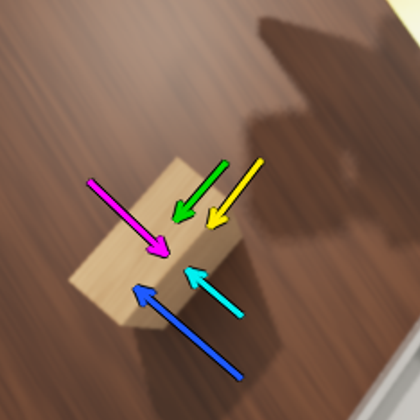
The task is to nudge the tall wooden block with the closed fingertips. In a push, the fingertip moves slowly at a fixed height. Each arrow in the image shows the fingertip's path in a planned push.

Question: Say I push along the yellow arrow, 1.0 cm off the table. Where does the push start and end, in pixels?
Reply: From (260, 161) to (210, 225)

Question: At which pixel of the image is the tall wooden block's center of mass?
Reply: (169, 255)

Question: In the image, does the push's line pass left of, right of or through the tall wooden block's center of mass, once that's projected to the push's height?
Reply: Through it

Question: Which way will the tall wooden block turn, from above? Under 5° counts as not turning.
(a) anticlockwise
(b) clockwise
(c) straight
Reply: c
